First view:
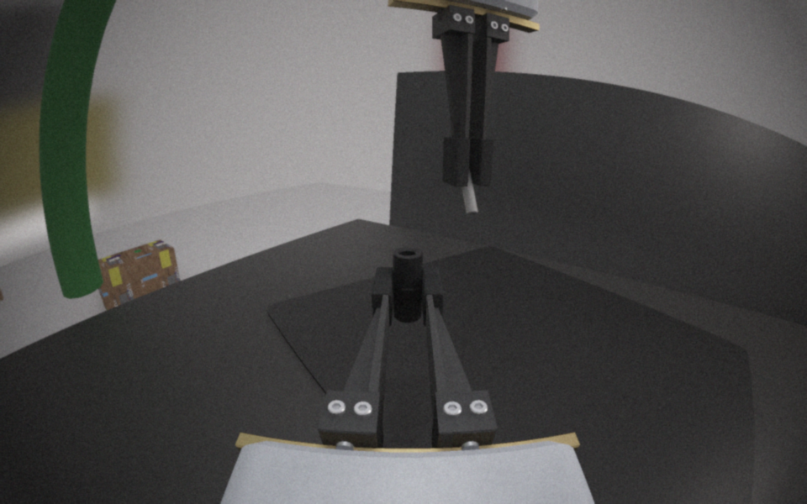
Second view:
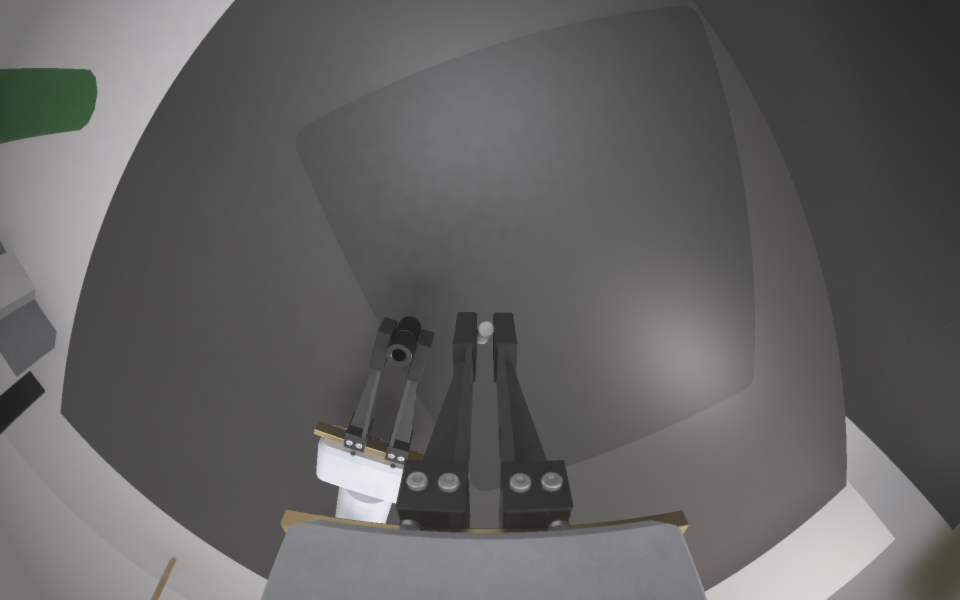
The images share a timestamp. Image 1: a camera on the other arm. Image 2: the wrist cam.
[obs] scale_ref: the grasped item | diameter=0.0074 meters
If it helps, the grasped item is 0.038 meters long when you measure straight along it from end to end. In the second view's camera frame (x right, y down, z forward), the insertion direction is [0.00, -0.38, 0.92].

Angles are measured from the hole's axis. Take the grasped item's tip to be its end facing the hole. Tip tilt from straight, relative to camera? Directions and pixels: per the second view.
34° away from the camera.
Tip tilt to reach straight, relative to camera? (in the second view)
34° toward the camera.
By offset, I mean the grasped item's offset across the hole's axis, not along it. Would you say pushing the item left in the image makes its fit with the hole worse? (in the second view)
No
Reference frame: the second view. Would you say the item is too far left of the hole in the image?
No
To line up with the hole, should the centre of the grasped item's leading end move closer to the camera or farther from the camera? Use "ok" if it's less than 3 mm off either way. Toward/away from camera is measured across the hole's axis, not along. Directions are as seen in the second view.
Farther
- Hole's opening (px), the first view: [407, 252]
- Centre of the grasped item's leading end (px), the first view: [472, 213]
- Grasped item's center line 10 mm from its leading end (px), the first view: [469, 199]
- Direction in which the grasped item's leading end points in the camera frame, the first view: [0.12, 0.97, -0.22]
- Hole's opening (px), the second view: [398, 356]
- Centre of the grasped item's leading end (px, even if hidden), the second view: [481, 337]
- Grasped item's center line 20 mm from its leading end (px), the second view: [483, 333]
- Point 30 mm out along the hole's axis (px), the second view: [388, 383]
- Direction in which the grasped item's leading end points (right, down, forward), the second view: [-0.07, 0.20, 0.98]
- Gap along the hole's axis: 13 mm
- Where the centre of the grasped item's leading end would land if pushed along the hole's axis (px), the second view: [481, 327]
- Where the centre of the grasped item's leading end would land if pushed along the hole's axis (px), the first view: [471, 232]
